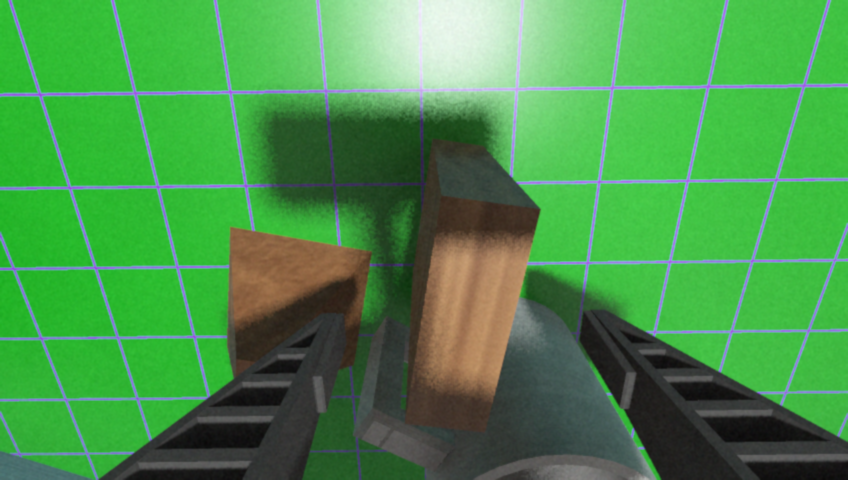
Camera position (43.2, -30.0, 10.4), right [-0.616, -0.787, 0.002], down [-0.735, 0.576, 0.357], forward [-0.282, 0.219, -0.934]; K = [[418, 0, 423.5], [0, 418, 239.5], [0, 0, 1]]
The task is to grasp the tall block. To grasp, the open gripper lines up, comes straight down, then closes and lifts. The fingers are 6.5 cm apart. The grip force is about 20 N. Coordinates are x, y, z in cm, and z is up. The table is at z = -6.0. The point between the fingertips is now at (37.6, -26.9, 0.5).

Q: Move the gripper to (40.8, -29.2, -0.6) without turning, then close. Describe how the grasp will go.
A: It's held firmly, and lifts cleanly.

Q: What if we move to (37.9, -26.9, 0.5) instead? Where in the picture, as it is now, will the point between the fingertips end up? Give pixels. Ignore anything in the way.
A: (455, 317)

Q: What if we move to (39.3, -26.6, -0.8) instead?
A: (415, 266)

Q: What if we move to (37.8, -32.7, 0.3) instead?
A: (643, 193)

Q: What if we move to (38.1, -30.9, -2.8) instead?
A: (541, 194)

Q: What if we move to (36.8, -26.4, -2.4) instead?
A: (455, 303)

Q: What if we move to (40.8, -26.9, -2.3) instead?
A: (394, 209)

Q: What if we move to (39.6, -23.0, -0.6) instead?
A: (317, 330)
